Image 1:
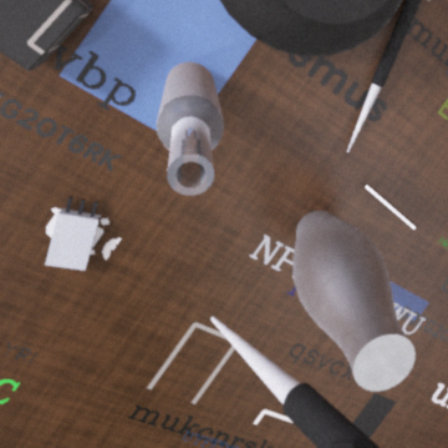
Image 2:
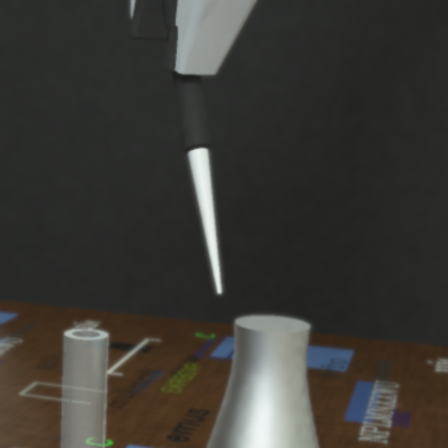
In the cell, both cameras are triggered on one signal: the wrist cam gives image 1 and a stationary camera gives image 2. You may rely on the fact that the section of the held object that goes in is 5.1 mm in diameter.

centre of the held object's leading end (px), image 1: (212, 318)
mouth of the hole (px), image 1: (191, 174)
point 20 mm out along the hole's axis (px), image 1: (191, 206)
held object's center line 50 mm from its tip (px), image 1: (331, 432)
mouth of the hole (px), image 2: (86, 334)
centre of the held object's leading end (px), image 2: (219, 293)
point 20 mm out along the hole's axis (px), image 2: (88, 253)
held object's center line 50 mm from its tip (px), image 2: (191, 106)
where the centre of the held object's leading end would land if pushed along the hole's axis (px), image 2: (217, 325)
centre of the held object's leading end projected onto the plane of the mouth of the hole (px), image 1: (211, 300)
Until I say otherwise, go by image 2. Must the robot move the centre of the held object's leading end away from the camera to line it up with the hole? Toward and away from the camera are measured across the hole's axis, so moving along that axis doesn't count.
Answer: no
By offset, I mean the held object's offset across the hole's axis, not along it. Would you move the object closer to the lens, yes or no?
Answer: Yes
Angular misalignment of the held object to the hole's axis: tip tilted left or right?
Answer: right
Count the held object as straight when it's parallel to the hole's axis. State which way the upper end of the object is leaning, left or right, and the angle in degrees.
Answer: Left, 10.5 degrees
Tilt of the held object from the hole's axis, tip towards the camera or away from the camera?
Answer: towards
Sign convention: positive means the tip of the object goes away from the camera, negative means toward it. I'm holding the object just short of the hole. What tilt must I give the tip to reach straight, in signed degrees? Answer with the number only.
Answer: 21.0
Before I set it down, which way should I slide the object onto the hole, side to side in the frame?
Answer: Left
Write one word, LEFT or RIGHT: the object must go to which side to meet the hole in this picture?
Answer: LEFT
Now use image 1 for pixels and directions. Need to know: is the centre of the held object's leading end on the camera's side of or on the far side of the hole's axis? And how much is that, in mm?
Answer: far side, 35.9 mm
